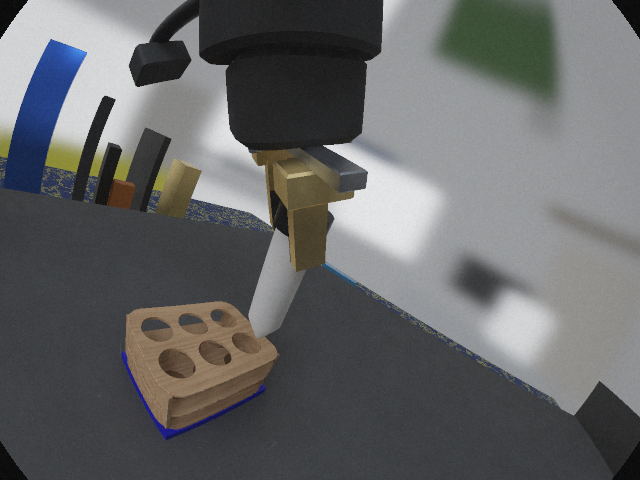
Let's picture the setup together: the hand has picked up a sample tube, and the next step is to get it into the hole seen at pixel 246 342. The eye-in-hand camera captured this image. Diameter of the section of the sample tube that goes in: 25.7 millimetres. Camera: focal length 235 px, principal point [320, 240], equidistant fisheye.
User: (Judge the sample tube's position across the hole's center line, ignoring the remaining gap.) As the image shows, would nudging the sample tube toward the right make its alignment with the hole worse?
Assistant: Yes

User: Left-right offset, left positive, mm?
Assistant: -6.9 mm

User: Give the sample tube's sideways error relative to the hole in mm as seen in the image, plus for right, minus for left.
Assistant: +6.9 mm

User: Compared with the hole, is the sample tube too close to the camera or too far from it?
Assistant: Too close

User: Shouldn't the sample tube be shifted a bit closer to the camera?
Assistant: No

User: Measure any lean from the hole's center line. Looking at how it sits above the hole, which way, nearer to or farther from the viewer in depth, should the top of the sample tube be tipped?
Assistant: Away from the viewer

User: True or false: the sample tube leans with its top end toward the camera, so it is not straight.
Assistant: True

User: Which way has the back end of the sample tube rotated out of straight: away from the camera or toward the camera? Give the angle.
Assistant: Toward the camera, 16°

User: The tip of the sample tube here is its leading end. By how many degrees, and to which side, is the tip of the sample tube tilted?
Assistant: 3° to the right

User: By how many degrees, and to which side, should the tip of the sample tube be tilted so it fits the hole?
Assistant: 3° to the left

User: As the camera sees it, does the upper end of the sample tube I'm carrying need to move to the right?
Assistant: Yes
